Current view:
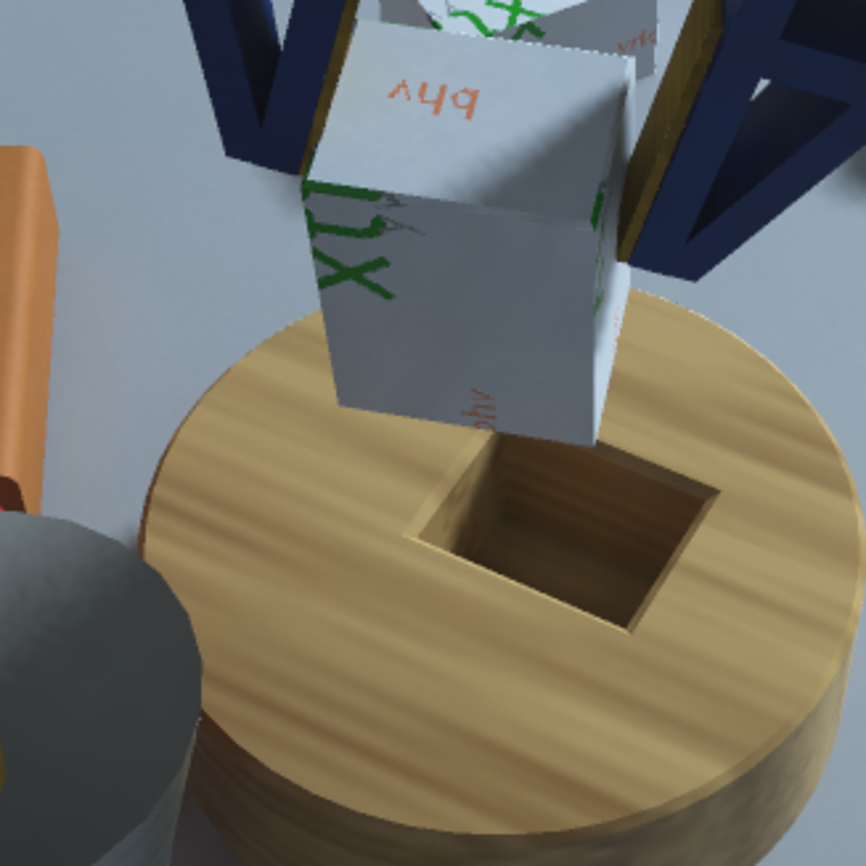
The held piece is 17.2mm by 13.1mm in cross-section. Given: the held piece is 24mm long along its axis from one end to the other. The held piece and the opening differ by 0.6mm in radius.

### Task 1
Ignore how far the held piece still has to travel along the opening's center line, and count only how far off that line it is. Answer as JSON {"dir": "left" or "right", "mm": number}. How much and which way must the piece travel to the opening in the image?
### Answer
{"dir": "right", "mm": 5.6}

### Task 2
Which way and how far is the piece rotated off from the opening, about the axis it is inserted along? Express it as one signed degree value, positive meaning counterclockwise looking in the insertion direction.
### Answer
+17°

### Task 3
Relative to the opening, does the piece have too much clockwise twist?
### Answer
No.

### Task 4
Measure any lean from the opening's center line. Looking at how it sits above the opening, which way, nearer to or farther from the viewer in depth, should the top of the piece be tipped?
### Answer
Away from the viewer

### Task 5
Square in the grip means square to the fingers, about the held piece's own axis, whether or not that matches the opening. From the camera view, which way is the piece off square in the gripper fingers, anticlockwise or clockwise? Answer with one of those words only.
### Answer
clockwise

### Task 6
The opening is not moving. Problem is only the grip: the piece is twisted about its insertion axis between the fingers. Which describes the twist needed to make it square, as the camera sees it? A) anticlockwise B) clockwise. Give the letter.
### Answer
A

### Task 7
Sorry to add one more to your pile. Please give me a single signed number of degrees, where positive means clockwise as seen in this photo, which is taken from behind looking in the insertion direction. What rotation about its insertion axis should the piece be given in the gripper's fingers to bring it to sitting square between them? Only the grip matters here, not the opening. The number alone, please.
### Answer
-3

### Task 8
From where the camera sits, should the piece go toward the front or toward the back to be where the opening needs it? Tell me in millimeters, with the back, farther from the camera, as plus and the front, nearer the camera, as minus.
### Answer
+8.2 mm

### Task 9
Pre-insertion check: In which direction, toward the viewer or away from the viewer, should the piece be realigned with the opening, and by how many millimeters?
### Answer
Away from the viewer, 8.2 mm
